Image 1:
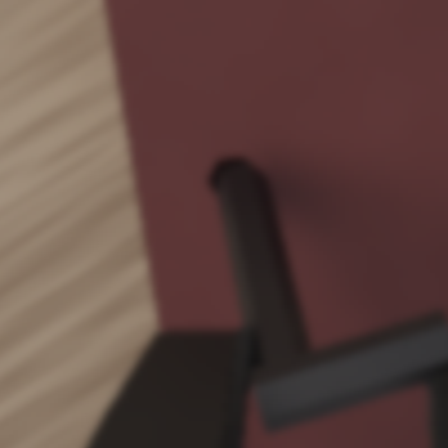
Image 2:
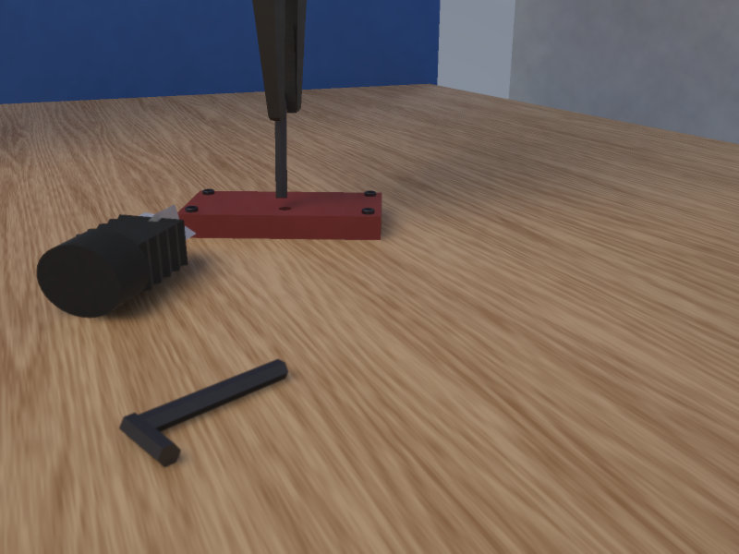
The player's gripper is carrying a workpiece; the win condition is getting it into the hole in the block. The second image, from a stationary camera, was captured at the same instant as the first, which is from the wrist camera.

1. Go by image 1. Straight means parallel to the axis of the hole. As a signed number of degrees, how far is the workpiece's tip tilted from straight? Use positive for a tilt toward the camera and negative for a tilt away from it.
-2°

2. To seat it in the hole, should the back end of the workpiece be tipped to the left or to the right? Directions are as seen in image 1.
left

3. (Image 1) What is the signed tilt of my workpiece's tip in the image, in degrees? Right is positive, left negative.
-9°

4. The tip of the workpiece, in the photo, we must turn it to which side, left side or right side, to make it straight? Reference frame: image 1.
right

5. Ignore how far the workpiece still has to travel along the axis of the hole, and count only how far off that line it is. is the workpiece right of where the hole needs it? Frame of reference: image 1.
yes

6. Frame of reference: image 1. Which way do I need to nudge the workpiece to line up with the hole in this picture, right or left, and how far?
Left, 0.9 mm

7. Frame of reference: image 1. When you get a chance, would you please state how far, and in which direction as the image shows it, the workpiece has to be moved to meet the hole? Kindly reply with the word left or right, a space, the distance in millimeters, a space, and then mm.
left 0.9 mm

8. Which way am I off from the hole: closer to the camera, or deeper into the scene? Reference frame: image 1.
Closer to the camera.

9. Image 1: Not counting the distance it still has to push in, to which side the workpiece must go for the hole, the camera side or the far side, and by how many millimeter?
To the far side, 1.9 mm.
